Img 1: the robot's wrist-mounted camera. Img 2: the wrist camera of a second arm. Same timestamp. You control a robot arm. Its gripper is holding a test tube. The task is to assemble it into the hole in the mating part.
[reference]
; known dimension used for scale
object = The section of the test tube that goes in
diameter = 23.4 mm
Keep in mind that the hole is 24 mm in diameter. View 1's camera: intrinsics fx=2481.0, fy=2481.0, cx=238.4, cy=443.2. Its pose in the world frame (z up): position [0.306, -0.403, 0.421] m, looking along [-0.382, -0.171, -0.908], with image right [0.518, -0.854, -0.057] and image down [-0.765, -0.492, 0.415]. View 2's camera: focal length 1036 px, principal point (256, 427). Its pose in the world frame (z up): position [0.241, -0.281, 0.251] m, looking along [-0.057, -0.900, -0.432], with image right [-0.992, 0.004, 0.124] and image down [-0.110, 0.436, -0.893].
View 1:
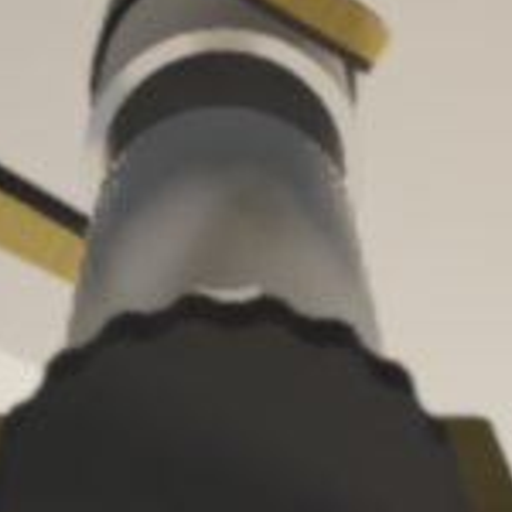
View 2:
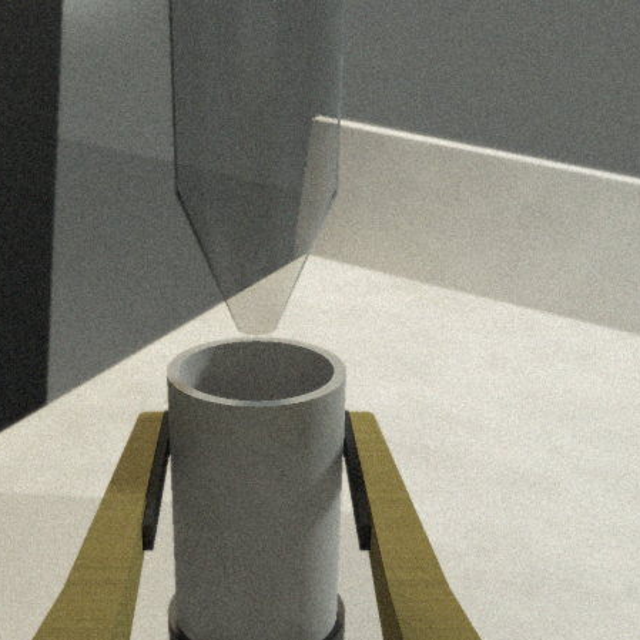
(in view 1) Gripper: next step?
It's lined up and straight, so guide it straight in.
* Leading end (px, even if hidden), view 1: (223, 186)
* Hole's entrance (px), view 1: (223, 171)
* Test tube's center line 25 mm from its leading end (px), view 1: (223, 250)
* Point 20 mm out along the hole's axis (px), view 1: (223, 218)
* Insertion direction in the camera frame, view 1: [-0.01, -0.32, 0.95]
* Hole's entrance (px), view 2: (256, 368)
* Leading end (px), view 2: (256, 328)
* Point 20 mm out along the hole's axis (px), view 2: (256, 242)
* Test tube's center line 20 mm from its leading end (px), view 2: (256, 197)
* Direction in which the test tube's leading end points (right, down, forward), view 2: [0.00, 0.90, 0.44]
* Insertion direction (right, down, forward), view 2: [0.00, 0.90, 0.44]
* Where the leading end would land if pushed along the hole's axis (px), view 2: (256, 368)
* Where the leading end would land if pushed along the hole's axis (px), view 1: (223, 171)
